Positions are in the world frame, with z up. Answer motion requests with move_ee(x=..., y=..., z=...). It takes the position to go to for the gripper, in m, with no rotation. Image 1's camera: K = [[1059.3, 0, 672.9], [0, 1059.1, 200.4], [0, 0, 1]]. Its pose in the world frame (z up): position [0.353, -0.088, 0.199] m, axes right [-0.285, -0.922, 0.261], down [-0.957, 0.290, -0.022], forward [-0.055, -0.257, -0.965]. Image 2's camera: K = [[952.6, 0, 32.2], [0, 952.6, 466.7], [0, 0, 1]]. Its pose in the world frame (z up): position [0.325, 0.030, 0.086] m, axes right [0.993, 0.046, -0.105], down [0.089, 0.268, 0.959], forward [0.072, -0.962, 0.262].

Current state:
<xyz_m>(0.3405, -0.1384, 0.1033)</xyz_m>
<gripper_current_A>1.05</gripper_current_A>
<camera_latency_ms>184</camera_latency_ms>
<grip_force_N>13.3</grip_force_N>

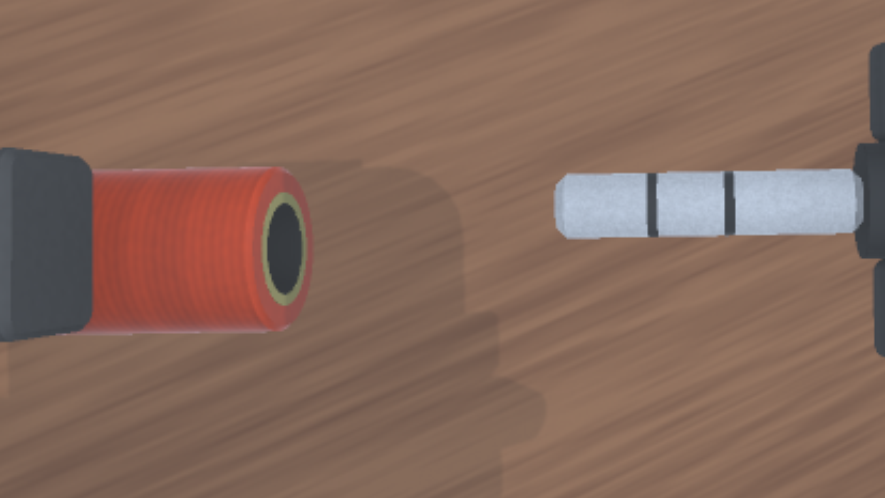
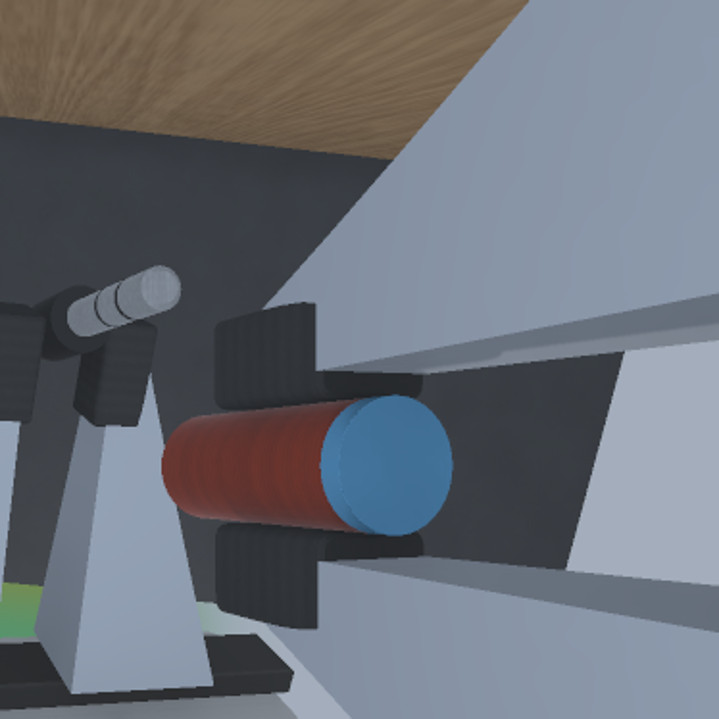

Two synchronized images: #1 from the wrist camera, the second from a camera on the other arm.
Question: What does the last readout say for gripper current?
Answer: 1.05 A
